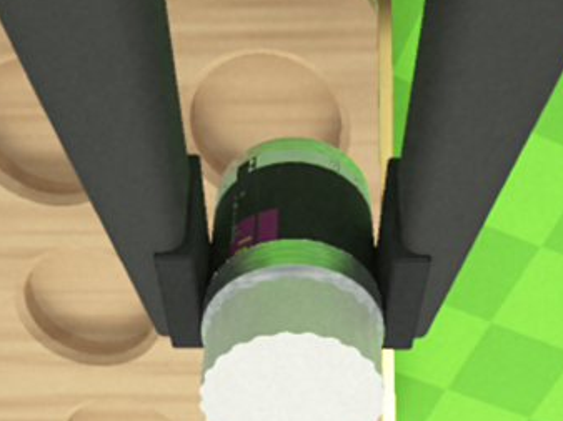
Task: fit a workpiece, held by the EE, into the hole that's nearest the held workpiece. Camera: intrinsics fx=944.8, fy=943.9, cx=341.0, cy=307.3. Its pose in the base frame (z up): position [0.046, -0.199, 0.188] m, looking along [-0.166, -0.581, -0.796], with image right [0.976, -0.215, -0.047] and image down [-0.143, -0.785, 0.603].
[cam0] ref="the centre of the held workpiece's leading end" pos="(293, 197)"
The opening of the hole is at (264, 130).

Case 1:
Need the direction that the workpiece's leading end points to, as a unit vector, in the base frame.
[-0.07, 0.08, -0.99]
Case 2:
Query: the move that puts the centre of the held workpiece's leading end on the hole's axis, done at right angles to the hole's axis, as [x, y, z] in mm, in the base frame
[-9.3, -0.3, 0.0]
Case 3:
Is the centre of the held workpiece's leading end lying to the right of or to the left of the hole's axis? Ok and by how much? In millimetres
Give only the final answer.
right, 8.4 mm
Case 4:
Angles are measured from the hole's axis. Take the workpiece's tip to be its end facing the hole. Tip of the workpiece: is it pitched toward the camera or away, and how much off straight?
Toward, 3°
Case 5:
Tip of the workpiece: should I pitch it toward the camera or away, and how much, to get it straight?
Away, 3°
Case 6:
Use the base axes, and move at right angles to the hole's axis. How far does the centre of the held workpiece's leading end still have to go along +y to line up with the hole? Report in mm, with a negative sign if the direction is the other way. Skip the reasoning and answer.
-0.3
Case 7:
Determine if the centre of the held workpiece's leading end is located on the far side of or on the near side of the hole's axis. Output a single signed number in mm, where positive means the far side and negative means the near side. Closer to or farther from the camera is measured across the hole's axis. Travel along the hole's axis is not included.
-4.2
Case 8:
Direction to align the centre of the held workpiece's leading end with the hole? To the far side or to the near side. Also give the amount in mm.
far side, 4.2 mm
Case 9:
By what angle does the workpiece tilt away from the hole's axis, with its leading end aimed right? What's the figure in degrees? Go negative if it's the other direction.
-6
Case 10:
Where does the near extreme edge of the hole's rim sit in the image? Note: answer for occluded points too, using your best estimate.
(278, 59)
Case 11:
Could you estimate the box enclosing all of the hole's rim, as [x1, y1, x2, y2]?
[188, 57, 341, 196]
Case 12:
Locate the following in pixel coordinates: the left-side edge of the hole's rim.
(188, 113)
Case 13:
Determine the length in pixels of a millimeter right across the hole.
4.7
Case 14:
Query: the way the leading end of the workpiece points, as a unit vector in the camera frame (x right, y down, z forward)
[-0.04, -0.66, 0.75]
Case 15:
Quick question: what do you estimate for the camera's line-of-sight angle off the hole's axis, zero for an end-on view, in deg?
27°
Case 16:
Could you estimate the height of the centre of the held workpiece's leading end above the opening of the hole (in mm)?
31.8 mm
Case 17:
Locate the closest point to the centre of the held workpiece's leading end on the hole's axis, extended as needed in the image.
(245, 207)
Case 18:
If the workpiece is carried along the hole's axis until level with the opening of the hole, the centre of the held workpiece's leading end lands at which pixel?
(306, 121)
